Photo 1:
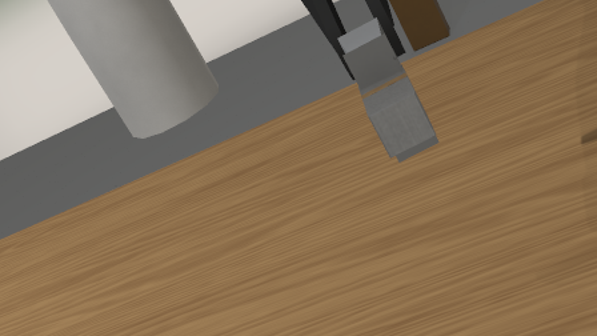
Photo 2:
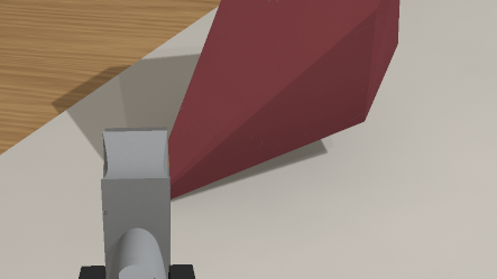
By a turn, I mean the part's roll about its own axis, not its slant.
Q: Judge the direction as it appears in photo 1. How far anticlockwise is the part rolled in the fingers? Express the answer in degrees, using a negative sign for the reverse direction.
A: -0.6
